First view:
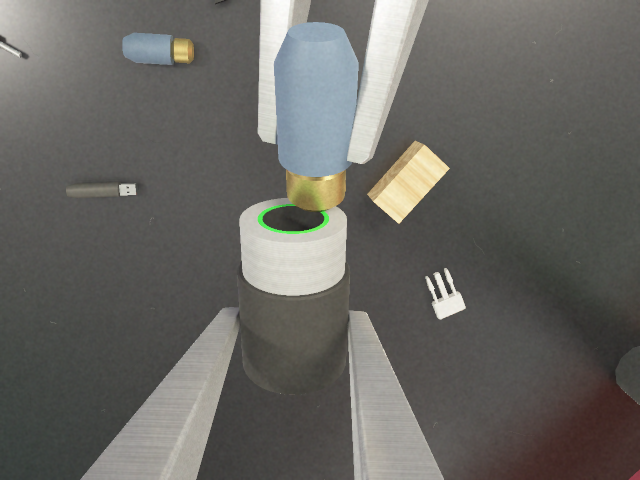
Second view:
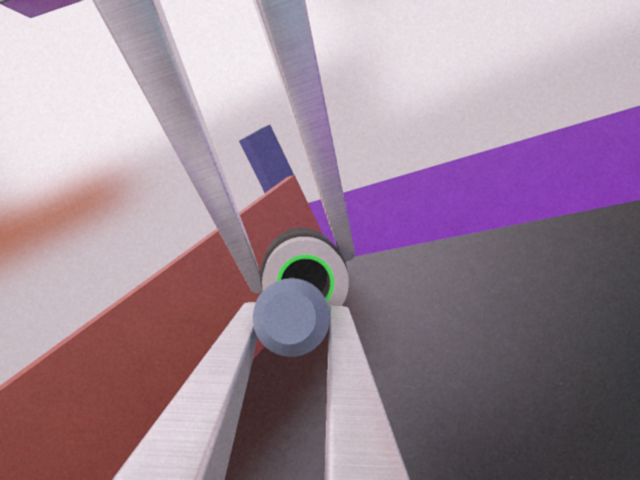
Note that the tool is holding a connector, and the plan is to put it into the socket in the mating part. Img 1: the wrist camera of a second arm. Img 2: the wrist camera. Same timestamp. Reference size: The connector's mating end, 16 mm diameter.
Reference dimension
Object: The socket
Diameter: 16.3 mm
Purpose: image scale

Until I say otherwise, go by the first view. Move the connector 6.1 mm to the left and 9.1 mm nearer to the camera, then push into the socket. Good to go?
No. Tilt the connector's tail end 13° further from the camera, pivoting on its leading end. Then make that move, and slide it straight in.
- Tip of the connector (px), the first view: x=315, y=200
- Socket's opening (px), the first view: x=293, y=218
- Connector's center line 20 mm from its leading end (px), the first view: x=316, y=135
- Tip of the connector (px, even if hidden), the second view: x=298, y=316
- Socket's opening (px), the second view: x=305, y=283
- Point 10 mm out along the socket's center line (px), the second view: x=306, y=288
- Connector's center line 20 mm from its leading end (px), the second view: x=295, y=316
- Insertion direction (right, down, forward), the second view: [-0.06, -0.09, 0.99]
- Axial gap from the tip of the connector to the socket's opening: 1.4 mm
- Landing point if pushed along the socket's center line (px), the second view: x=298, y=315
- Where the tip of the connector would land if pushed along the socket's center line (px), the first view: x=315, y=204

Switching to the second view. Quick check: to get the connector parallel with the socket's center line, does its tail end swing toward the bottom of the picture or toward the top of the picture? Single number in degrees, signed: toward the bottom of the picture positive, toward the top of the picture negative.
+12

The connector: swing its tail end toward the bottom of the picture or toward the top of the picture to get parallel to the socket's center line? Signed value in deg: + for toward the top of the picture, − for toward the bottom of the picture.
-12
